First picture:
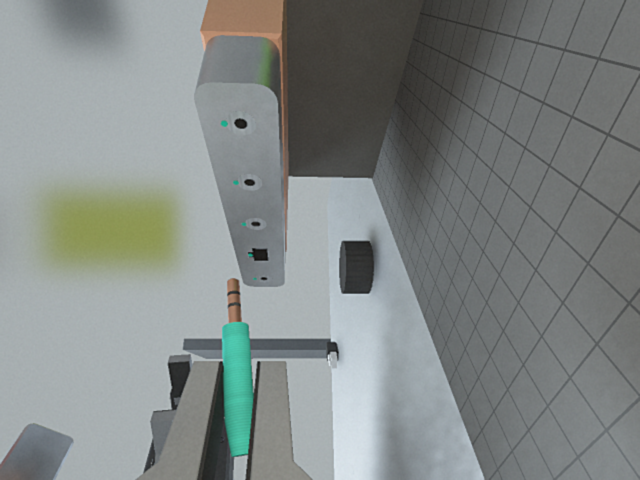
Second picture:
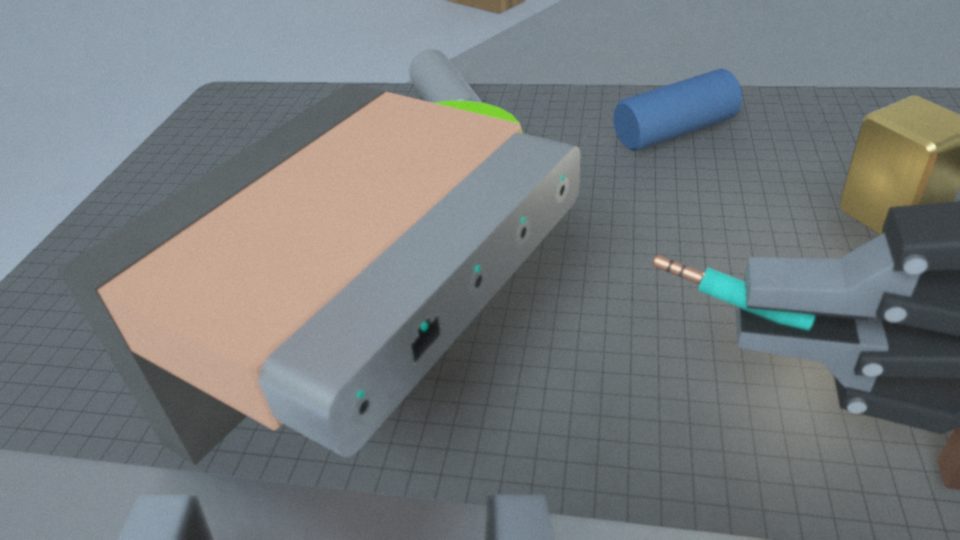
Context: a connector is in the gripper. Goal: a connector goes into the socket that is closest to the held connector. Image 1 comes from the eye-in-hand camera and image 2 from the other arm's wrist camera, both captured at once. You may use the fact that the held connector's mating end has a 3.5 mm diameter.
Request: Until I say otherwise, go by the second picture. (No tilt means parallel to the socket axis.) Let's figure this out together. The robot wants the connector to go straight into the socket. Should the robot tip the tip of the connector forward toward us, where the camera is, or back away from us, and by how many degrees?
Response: Back away from us, 8 degrees.
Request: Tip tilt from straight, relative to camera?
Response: 8° toward the camera.
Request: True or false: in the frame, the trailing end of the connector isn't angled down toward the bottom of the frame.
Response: False
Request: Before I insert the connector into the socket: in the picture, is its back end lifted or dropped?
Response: Dropped
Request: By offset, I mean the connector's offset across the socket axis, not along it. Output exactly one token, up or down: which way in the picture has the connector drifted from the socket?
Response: up
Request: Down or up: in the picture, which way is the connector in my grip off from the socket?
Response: up
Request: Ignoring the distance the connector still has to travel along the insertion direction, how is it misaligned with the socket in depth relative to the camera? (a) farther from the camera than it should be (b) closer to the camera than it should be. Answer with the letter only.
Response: a
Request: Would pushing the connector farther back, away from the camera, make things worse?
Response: Yes
